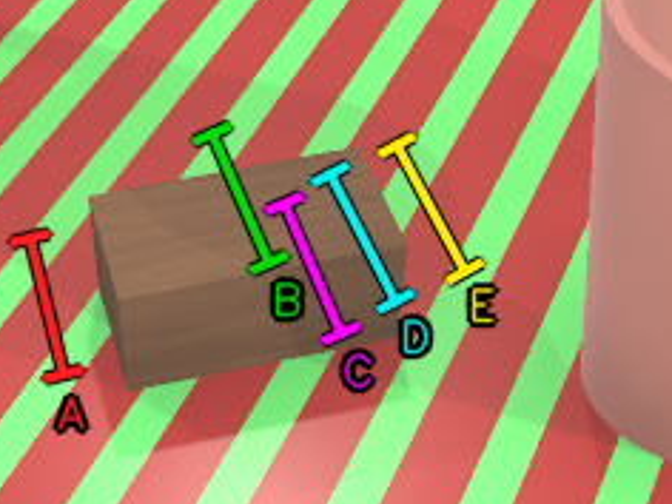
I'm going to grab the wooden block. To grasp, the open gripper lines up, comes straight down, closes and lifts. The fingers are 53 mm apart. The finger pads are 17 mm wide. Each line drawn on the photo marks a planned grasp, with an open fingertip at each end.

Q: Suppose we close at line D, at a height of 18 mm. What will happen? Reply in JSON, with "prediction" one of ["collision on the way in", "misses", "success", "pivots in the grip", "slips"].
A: {"prediction": "success"}
